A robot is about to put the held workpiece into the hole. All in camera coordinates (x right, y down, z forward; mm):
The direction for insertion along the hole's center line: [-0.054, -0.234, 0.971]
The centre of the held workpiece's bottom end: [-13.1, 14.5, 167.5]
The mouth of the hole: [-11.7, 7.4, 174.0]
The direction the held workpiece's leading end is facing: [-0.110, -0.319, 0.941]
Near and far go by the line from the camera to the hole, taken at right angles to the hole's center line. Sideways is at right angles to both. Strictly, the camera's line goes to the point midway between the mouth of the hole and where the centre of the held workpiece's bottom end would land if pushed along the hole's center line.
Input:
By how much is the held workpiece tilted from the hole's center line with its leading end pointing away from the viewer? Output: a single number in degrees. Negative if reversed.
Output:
-5
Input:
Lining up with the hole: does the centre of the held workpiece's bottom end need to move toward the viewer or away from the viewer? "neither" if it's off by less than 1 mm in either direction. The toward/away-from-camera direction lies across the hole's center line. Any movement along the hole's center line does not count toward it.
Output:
toward
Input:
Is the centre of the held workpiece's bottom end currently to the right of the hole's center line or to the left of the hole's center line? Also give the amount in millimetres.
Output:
left, 1 mm
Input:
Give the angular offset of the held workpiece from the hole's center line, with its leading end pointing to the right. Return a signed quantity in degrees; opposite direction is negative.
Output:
-4
